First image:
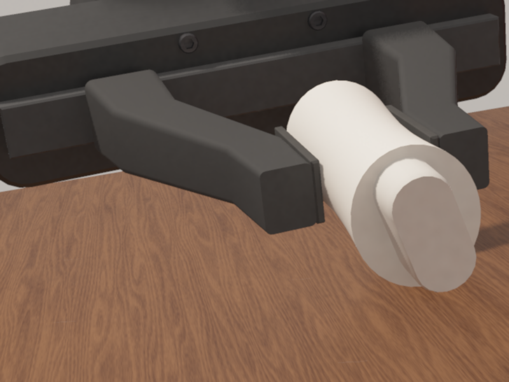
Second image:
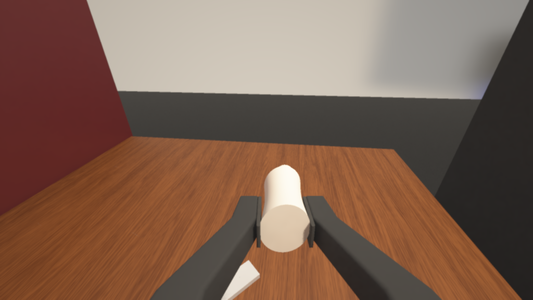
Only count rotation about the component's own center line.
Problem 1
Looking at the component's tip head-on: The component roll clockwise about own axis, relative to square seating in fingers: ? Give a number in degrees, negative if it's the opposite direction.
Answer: -18
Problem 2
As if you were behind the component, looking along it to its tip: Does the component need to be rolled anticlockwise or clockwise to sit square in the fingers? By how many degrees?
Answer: Anticlockwise, 18°
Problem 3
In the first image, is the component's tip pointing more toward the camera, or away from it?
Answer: Toward
